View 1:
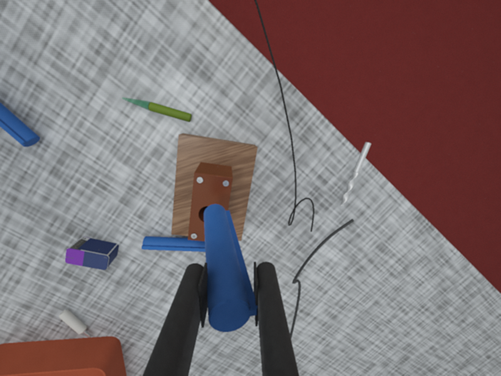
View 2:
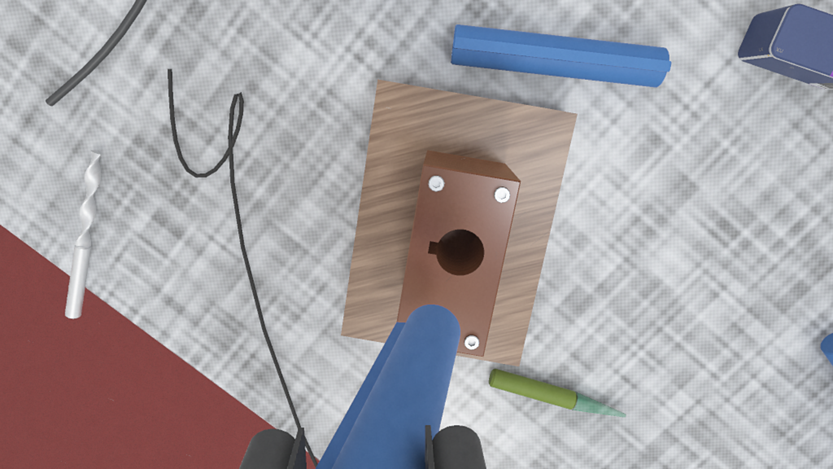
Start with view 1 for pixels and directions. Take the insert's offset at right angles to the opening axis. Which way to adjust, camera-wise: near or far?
Far.

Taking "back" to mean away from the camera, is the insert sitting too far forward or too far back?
too far forward

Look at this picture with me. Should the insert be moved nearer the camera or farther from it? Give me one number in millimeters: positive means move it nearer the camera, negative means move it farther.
-16.5 mm

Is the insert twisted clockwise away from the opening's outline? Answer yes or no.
No

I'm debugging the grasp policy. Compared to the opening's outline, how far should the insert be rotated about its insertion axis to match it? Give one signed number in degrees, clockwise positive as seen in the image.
9.6°

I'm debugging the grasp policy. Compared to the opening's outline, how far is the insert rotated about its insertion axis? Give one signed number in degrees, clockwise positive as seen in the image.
-9.6°

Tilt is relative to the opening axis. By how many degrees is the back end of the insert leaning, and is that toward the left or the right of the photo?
6.7°, toward the right.

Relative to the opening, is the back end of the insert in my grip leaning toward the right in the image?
Yes

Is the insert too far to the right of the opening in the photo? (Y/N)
Y

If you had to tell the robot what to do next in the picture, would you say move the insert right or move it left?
I'd say move it left.

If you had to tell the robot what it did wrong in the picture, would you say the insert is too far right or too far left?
I'd say it's too far right.
